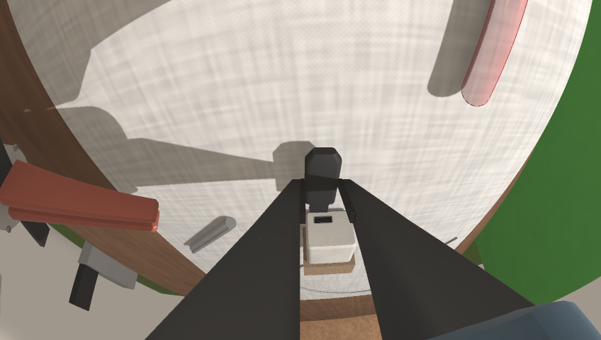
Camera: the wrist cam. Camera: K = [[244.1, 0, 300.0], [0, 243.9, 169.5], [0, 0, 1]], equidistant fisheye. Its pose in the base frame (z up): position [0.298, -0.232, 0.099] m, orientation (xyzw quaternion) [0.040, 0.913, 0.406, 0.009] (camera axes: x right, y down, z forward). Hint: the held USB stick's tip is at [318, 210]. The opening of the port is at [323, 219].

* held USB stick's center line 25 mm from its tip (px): [320, 186]
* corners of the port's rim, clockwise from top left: [314, 216], [331, 216], [332, 222], [314, 223]
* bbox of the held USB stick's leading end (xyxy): [309, 207, 327, 212]
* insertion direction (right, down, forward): [0.03, 0.67, 0.74]
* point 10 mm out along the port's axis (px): [323, 212]
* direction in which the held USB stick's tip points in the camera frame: [0.00, 0.67, 0.74]
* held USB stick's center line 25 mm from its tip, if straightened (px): [319, 186]
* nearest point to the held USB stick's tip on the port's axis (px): [324, 207]
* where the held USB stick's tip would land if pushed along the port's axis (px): [317, 221]
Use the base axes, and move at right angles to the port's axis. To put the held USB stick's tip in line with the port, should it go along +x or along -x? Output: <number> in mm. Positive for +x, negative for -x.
-4
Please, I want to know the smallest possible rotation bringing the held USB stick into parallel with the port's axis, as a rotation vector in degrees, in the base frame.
[0, 0, 2]
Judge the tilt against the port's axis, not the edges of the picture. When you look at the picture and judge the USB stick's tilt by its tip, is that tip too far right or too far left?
The tip is too far left.
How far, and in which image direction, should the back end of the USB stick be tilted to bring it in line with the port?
2° to the left
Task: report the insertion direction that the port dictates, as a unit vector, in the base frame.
[0.05, 1.00, 0.00]
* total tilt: 2°
